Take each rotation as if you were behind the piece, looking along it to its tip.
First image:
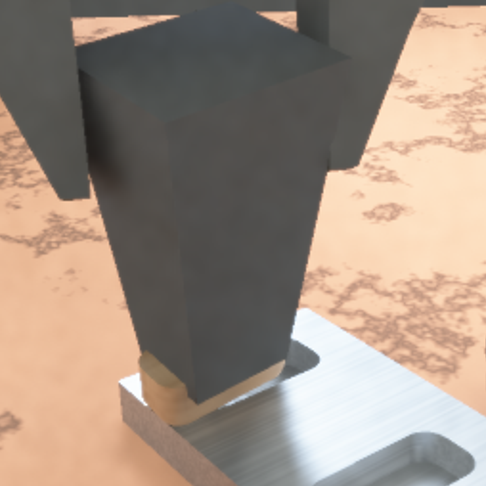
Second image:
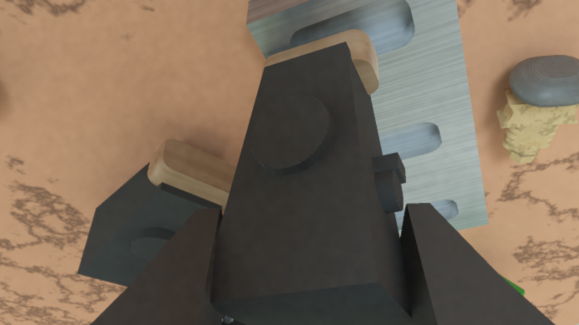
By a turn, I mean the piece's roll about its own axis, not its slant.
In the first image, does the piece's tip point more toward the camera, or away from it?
Away

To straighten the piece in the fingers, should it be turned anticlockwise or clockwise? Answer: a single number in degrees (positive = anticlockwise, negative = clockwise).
-23
